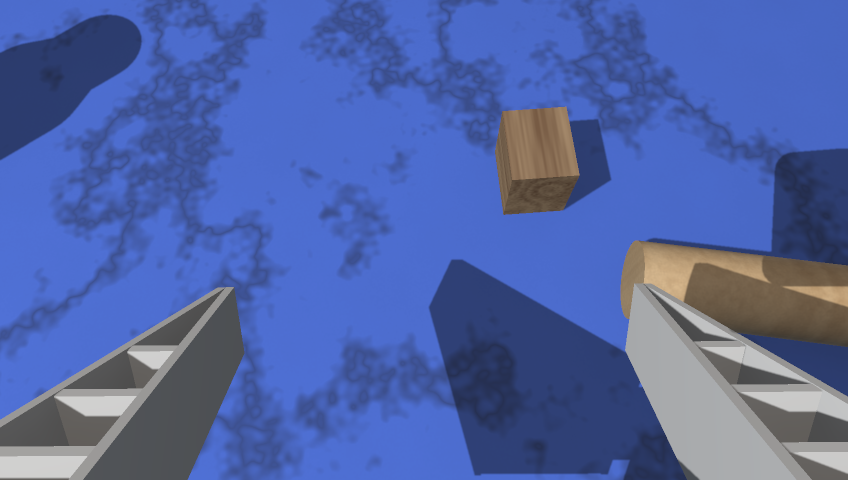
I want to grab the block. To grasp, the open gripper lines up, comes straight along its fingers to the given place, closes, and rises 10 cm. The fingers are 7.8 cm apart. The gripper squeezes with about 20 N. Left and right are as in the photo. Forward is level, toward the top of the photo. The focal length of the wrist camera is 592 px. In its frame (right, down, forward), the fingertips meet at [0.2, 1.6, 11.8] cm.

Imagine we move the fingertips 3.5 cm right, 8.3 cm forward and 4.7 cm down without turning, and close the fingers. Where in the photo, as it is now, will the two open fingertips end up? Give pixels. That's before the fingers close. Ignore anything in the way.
[419, 107] and [659, 104]

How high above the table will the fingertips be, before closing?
1.9 cm

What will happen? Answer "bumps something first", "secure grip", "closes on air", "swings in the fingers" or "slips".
secure grip
